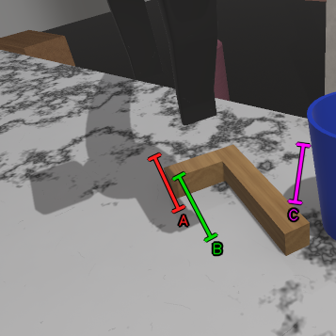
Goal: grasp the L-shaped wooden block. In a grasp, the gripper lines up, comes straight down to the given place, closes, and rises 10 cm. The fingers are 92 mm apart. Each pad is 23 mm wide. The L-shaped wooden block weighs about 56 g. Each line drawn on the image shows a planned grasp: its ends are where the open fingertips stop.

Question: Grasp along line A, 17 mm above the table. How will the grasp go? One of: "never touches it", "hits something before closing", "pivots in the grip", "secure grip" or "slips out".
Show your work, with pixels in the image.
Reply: Open fingertips: (154, 157) and (178, 209)
Way in: clear.
The fingers overlap it by 7 mm from their tips.
Width at the pads: 21 mm
Once gripped, the pads press on it head-on.
Weight: about 56 g
Center of mass: (238, 187), 64 mm horizontally from the middle of where it's gripped
The pads can hold that.
Answer: secure grip
